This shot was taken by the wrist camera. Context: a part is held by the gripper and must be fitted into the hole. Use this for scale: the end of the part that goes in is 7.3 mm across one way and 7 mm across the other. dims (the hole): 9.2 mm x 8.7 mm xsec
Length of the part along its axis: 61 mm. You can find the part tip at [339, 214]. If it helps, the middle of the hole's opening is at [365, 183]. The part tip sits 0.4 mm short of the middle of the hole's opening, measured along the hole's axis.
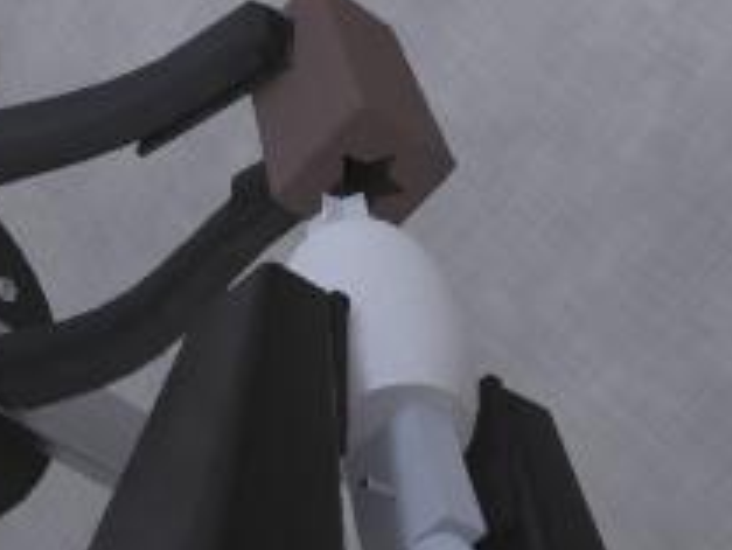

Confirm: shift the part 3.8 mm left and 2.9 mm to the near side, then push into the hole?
Not yet. That move goes the wrong way. Swing the part's back end 3° to the far side, pivoting on its tip. Shift the part 3.8 mm right and 2.9 mm to the near side. Then guide it straight in.
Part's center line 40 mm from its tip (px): [404, 472]
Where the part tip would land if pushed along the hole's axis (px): [339, 212]
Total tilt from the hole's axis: 3°
